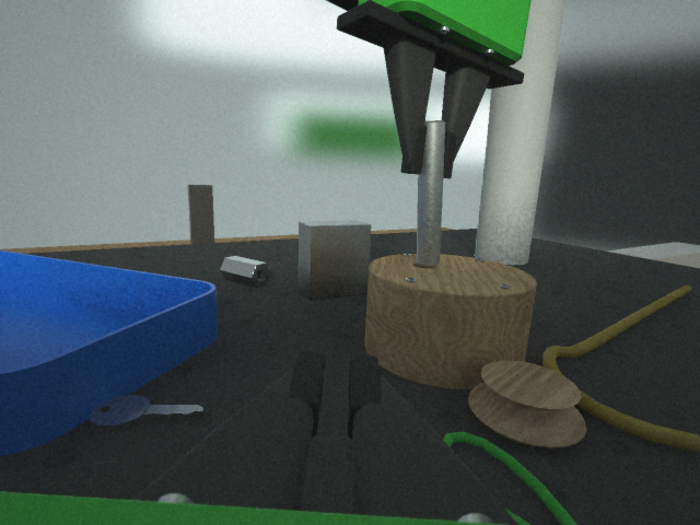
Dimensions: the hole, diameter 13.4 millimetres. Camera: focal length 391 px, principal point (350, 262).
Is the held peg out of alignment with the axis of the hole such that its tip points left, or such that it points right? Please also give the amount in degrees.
3 deg right
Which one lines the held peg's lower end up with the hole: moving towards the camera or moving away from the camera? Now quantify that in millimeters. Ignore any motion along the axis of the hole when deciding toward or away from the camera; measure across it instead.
Can't tell exactly from this view: probably between 4.0 mm towards and 9.0 mm away. A closer look or another angle would help.
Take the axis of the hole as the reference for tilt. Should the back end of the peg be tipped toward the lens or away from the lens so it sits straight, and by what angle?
Away from the lens, 4°
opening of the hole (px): (424, 265)
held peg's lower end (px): (428, 263)
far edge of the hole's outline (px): (424, 263)
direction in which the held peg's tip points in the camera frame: [0.03, 0.96, 0.28]
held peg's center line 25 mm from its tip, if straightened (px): (431, 219)
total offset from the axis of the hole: 6.1 mm
